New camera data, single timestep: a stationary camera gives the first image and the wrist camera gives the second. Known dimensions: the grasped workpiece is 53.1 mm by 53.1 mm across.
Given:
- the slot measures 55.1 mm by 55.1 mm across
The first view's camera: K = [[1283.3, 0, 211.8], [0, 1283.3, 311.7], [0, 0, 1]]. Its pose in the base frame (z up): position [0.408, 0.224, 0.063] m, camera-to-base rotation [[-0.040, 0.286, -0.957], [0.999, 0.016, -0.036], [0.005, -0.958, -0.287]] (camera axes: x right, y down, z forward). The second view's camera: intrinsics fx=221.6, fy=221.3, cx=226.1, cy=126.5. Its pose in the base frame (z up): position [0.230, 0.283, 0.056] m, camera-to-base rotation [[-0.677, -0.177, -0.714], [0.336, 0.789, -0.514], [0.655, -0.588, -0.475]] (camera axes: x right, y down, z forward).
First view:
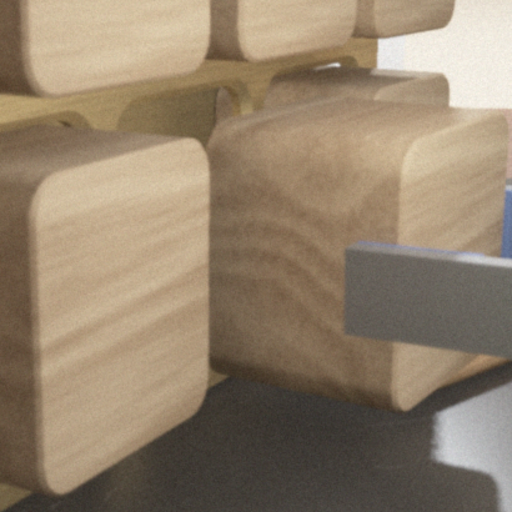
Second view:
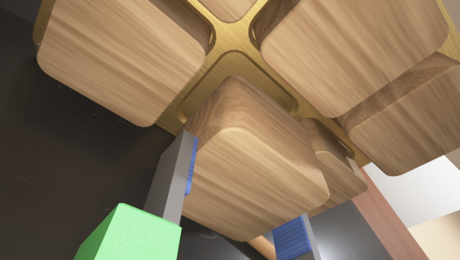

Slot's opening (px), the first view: (189, 221)
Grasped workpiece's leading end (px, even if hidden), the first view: (270, 229)
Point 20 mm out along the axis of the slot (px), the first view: (269, 231)
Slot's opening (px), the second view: (236, 110)
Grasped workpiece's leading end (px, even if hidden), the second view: (239, 132)
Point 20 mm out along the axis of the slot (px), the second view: (237, 131)
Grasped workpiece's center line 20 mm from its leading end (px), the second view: (239, 158)
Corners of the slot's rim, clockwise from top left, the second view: (232, 47), (300, 107), (238, 155), (173, 114)
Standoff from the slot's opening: 19.1 mm
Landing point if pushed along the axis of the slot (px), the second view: (238, 112)
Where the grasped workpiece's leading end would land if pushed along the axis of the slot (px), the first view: (193, 219)
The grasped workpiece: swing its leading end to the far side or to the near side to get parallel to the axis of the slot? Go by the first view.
Near side
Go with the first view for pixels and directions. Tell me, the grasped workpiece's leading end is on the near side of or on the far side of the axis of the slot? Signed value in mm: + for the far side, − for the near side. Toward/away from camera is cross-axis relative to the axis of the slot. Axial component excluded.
1.9
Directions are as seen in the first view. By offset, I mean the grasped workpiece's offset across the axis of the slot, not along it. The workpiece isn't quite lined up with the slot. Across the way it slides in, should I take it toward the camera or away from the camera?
toward
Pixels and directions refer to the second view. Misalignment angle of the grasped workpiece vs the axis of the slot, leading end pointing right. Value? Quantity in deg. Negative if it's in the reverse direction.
2
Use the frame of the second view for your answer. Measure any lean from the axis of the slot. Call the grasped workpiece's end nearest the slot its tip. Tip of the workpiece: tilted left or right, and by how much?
Right by 2°
